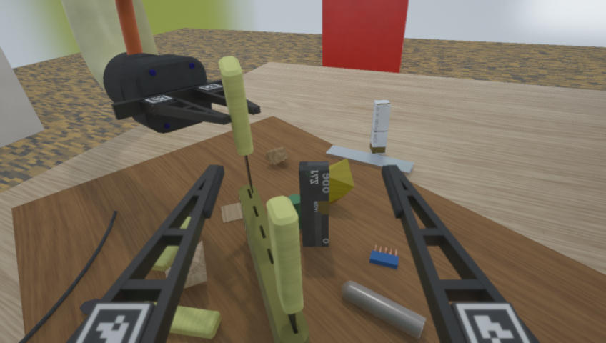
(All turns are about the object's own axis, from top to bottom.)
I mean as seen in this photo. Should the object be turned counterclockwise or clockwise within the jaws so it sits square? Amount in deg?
Counterclockwise, 25.2 degrees
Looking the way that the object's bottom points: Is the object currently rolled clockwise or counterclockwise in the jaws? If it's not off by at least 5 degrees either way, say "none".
Clockwise
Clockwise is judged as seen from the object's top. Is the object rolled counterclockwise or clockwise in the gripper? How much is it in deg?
Clockwise, 25.2 degrees
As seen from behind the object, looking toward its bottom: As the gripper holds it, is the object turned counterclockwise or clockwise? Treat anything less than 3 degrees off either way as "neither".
Clockwise
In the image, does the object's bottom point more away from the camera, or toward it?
Away
